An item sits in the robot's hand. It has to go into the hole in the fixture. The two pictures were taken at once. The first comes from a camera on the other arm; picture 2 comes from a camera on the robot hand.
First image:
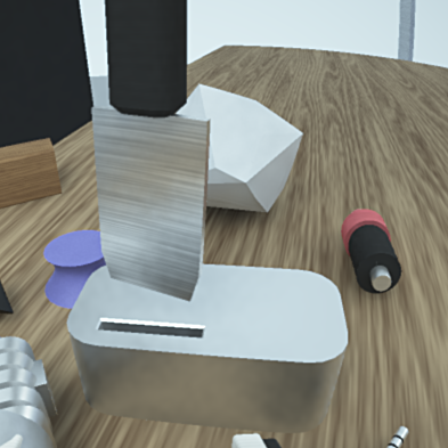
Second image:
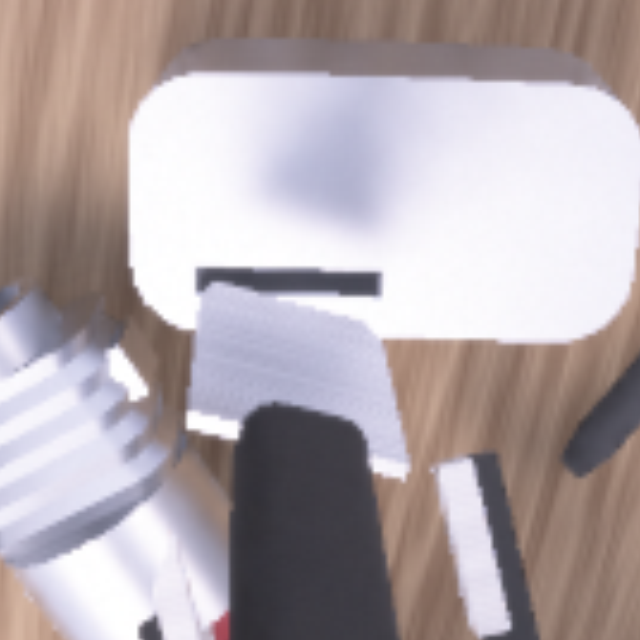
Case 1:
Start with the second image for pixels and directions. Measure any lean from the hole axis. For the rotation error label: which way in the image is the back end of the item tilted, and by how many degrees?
Right, 4°
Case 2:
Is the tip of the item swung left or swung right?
It's swung left.
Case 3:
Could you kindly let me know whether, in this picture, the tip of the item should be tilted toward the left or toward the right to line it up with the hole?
The tip should be tilted toward the right.
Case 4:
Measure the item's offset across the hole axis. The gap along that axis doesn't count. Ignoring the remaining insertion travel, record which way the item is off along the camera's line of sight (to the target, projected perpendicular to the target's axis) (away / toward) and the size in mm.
Toward, 1 mm
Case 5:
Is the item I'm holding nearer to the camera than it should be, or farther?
It's nearer than it should be.
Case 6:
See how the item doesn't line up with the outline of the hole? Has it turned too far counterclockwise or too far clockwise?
clockwise
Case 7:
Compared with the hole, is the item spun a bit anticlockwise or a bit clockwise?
clockwise
